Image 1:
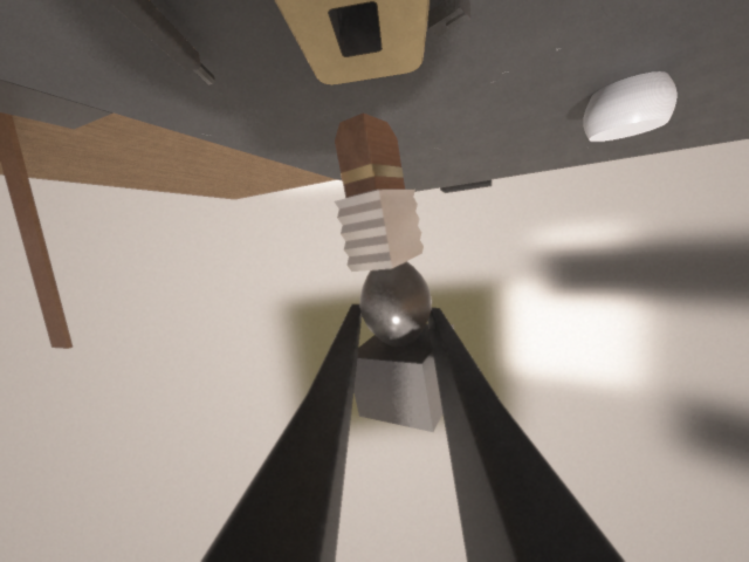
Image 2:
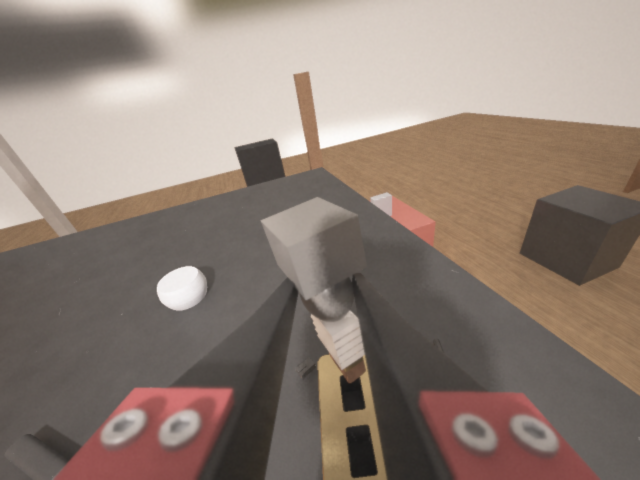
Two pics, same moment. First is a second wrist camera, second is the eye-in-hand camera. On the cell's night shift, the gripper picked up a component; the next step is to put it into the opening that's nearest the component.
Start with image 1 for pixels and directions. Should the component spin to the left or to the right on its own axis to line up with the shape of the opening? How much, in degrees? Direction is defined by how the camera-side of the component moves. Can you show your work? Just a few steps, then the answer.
Across its leading end, its midline runs from (353, 127) to (376, 117)
Matched to the opening, that would run from (350, 125) to (378, 119)
So it's rolled about 26° to the left
So: 26° right
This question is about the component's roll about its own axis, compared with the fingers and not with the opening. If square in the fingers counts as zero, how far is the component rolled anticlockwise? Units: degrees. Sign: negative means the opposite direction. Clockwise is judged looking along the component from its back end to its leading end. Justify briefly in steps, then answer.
Across its leading end, its midline runs from (353, 127) to (376, 117)
Square in the fingers, that would run from (350, 125) to (378, 119)
So it's rolled about 29° anticlockwise
So: 29
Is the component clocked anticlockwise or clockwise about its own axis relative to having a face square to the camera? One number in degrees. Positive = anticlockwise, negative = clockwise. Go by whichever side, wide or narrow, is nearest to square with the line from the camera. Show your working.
Across its leading end, its midline runs from (353, 127) to (376, 117)
Square to the camera, that would run from (350, 125) to (378, 119)
So it's rolled about 29° anticlockwise
So: 29
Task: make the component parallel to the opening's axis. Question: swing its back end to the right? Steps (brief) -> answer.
Leading end at (364, 122)
50 mm back along its center line: (387, 256)
If it were straight, that would be at (378, 258)
The difference has a component of 10.0 px to the right
At about 2.53 px/mm, that's 10.0 / 2.53 = 4.0 mm
Its back end leans asin(4.0 / 50) = 5° that way, so its leading end points to the left
So: No
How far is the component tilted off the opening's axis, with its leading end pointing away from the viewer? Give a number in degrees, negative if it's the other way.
-3
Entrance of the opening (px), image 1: (357, 32)
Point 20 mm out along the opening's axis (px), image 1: (363, 94)
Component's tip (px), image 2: (349, 368)
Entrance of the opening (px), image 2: (351, 391)
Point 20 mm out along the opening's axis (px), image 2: (349, 376)
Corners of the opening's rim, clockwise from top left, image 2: (338, 375), (359, 372), (366, 409), (343, 412)
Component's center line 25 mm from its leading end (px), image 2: (341, 344)
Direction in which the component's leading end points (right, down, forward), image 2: [0.23, 0.84, 0.49]
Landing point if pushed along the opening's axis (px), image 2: (352, 391)
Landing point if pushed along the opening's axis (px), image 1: (355, 33)
